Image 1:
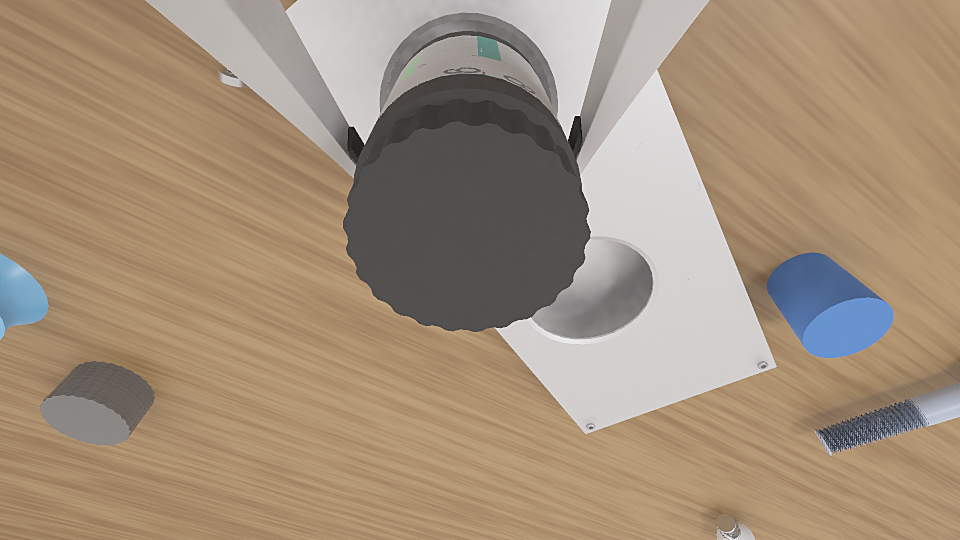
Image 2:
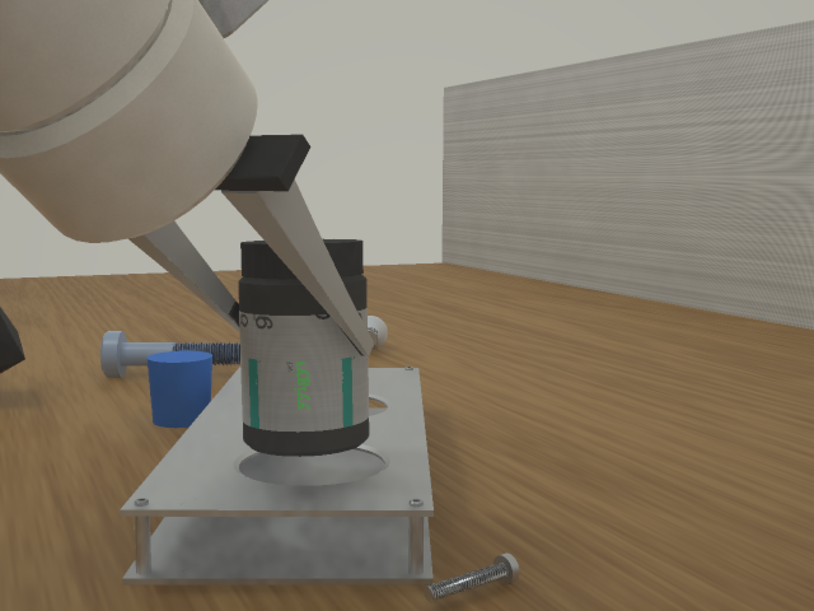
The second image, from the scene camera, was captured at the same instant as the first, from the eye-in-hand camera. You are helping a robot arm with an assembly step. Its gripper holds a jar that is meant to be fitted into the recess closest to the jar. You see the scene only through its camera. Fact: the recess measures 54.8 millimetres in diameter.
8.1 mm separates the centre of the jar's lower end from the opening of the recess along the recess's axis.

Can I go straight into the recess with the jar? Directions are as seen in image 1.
Yes. It's lined up and straight, so slide it straight in.
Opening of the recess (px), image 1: [468, 113]
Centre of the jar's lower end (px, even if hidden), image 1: [469, 113]
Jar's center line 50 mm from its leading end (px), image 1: [468, 183]
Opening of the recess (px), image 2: [312, 461]
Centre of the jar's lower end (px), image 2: [306, 441]
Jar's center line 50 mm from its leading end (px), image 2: [303, 308]
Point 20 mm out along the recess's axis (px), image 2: [311, 409]
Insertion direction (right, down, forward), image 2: [-0.01, 0.99, 0.13]
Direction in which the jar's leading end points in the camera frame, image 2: [0.01, 0.99, 0.11]
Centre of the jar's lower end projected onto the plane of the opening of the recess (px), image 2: [307, 462]
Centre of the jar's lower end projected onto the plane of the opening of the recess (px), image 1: [469, 105]

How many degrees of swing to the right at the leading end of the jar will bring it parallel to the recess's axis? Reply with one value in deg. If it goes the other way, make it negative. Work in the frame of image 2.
-1
